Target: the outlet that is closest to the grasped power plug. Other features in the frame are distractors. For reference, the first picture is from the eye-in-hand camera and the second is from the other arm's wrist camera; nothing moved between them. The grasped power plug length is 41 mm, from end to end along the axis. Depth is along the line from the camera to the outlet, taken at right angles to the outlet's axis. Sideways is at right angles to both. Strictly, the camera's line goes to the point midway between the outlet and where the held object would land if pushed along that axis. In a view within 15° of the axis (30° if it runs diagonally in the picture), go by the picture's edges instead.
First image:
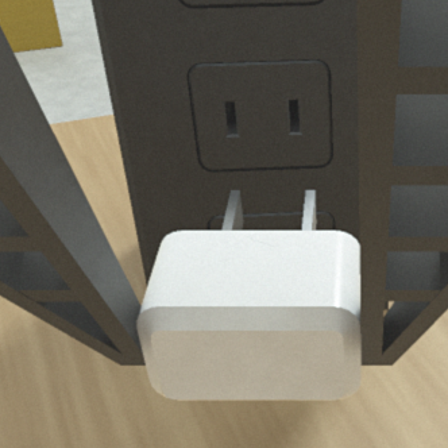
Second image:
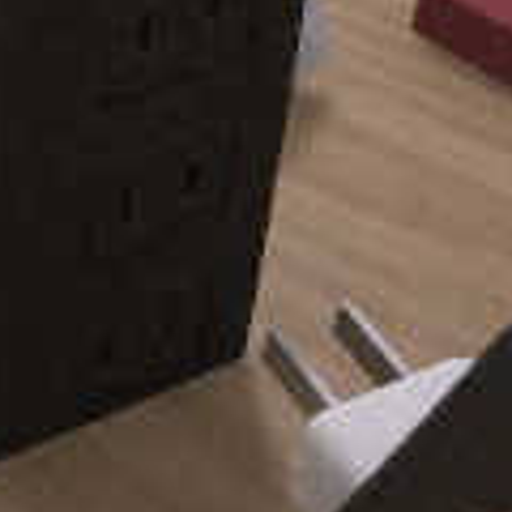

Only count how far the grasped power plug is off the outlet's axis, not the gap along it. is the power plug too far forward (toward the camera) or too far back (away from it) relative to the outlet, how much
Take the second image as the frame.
too far back, 3 mm

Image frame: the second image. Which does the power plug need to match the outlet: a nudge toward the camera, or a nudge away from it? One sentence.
It needs a nudge toward the camera.

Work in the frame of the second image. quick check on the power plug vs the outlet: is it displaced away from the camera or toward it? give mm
away from the camera, 3 mm

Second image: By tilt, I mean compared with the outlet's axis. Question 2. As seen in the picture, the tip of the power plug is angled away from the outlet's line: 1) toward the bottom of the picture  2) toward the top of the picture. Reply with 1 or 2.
2

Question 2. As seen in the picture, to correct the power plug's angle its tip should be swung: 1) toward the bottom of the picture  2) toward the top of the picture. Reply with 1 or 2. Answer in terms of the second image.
1
